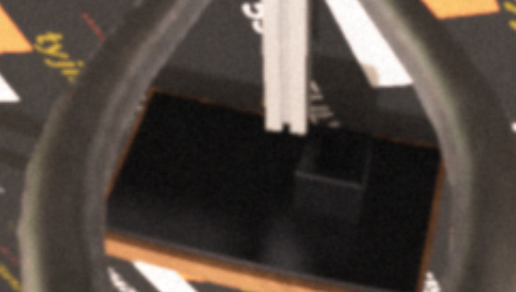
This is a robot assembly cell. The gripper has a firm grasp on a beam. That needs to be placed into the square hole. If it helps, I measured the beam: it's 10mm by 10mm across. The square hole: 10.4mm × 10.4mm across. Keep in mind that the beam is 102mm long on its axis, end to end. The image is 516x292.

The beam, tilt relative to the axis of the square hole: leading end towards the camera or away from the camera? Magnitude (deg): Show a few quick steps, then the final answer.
If it were straight, the beam would be seen about 35° from end-on
It's seen about 39° from end-on
Its rear end leans 39 - 35 = 4° away from the camera, so its leading end points towards the camera
Answer: Towards, 4°

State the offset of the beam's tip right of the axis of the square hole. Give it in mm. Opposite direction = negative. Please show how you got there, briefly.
Leading end at [289, 116], square hole at [335, 153]
Gap along the axis ≈ 9.8 mm
Pushed straight in, it lands at [289, 136]
Its miss has a component of 46.9 px left
Scale that way ≈ 3.74 px/mm
Offset = 46.9 / 3.74 = 12.5 mm
Answer: -12.5

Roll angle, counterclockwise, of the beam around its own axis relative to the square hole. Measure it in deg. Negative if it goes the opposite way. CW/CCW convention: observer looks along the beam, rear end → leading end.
5

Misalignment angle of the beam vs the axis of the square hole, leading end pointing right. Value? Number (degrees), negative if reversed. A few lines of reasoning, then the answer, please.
Leading end at [289, 116]
30 mm back along its center line: [287, 38]
If it were straight, that would be at [289, 45]
The difference has a component of 2.4 px left
At about 4.18 px/mm, that's 2.4 / 4.18 = 0.6 mm
Its rear end leans asin(0.6 / 30) = 1° that way, so its leading end points right
Answer: 1

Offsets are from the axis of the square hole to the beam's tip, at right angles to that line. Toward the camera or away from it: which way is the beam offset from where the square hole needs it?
Away

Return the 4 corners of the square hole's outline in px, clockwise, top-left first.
[320, 134], [358, 141], [350, 173], [311, 165]

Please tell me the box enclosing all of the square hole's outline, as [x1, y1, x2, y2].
[311, 134, 358, 173]
